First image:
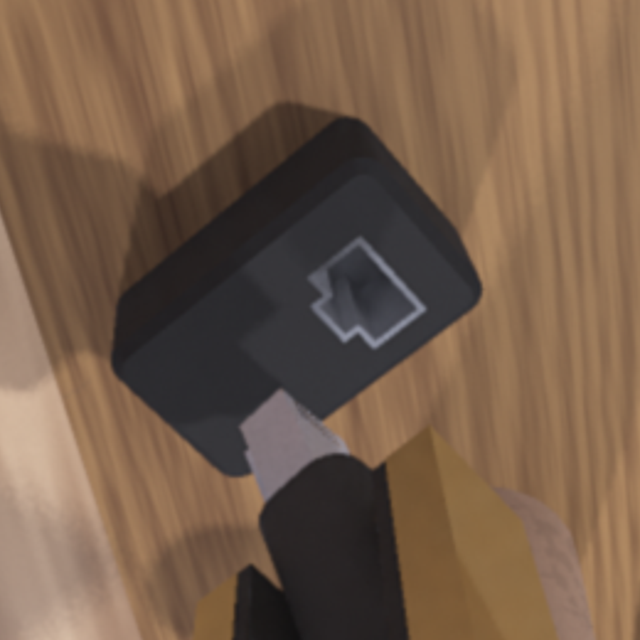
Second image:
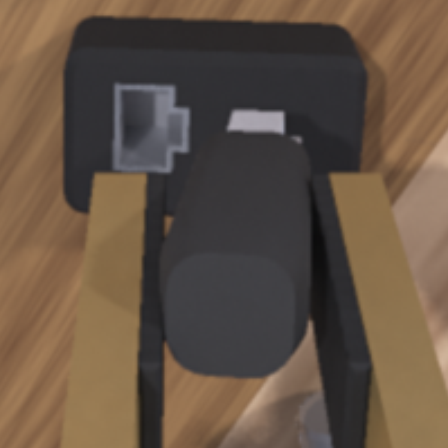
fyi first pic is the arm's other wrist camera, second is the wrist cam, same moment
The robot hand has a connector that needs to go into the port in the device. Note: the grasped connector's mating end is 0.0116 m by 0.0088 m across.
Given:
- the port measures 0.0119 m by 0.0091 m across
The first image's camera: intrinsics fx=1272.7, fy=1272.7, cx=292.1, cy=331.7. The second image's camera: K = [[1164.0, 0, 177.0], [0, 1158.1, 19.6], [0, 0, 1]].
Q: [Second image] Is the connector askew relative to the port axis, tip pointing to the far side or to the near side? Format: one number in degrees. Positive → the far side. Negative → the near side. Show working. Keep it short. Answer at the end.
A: If it were straight, the connector would be seen about 24° from end-on
It's seen about 15° from end-on
Its back end leans 24 - 15 = 9° to the near side, so its tip points to the far side
So: 9

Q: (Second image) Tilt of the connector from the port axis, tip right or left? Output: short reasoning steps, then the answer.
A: Tip at [257, 153]
50 mm back along its center line: [233, 296]
If it were straight, that would be at [292, 378]
The difference has a component of 56.8 px left
At about 11.07 px/mm, that's 56.8 / 11.07 = 5.1 mm
Its back end leans asin(5.1 / 50) = 6° that way, so its tip points right
So: right

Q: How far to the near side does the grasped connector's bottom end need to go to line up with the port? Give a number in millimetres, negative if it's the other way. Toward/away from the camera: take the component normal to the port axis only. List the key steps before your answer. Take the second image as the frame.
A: The second image: tip at [257, 153], port at [143, 128]
The first image: tip at [291, 432], port at [367, 293]
Let g be the gap along the axis, d the offset away from the second image's camera, and s the offset to the right in the second image
s ≈ 15.5 mm
In the second image it looks 2.1 mm out along the axis: 0.39 g + 0.91 d - 0.11 s = 2.1
In the first image it looks 13.4 mm out along the axis: 0.46 g - 0.78 d + 0.42 s = 13.4
Solving: g = 12.8 mm, d = -1.3 mm
So: -1.3

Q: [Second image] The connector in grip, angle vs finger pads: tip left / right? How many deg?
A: right, 6°
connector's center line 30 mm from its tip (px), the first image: [369, 601]
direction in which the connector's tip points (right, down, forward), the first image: [-0.26, -0.49, 0.83]
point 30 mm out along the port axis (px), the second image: [135, 227]
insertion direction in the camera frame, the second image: [0.00, -0.30, 0.95]
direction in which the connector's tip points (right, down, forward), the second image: [0.11, -0.14, 0.98]
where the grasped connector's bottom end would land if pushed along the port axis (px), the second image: [252, 117]
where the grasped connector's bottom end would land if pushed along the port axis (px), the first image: [284, 378]
